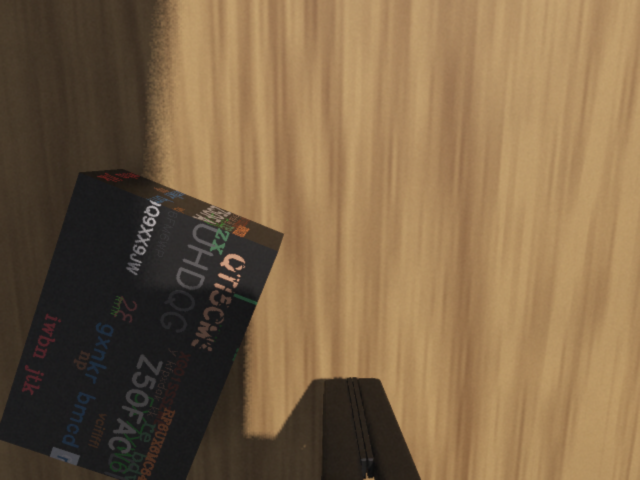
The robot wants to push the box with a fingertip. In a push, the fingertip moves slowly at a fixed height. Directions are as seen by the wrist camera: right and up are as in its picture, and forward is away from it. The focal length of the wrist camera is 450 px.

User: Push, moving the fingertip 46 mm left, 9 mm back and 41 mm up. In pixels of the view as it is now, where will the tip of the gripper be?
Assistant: (173, 232)

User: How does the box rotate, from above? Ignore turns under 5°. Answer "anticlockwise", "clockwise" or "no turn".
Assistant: anticlockwise
